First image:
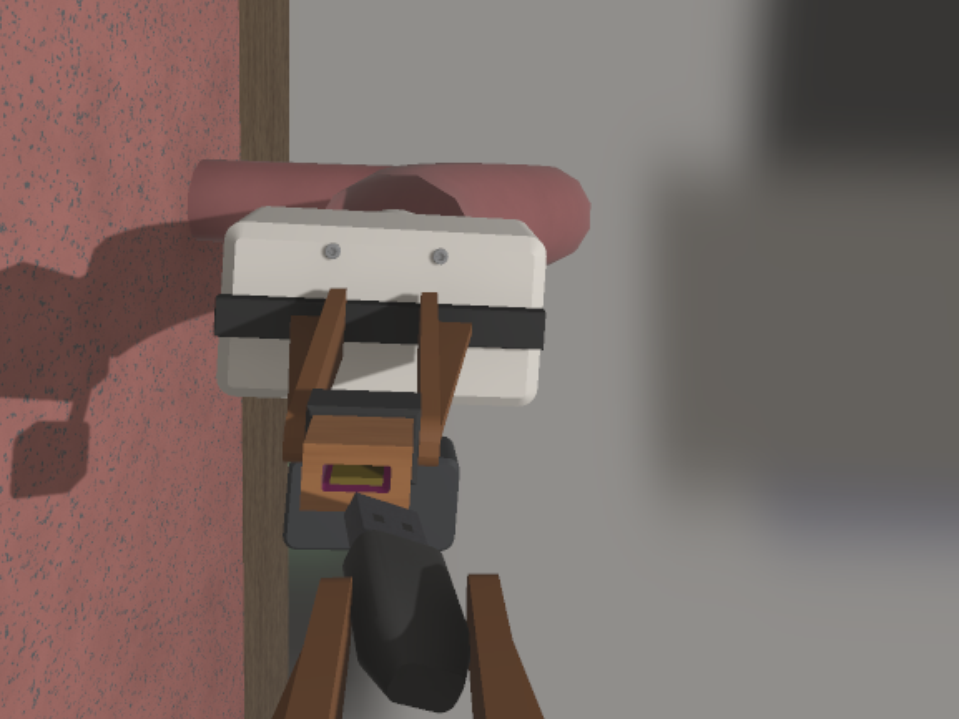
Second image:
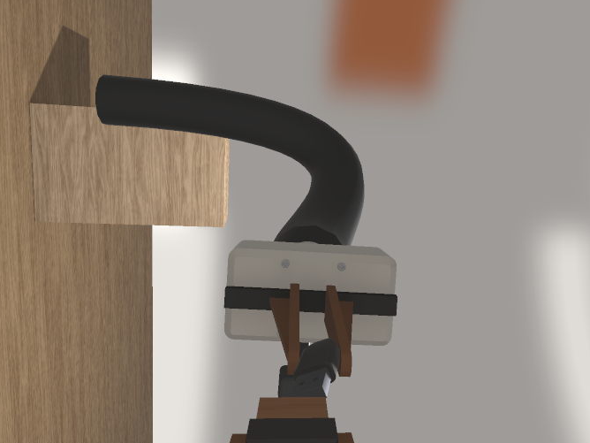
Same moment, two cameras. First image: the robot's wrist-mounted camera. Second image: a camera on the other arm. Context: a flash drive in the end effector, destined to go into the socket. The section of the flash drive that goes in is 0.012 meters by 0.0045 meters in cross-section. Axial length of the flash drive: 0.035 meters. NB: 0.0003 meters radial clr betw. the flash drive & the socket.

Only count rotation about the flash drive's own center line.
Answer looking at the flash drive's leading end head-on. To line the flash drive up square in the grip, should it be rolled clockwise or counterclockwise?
Clockwise
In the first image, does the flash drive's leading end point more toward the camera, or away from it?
Away
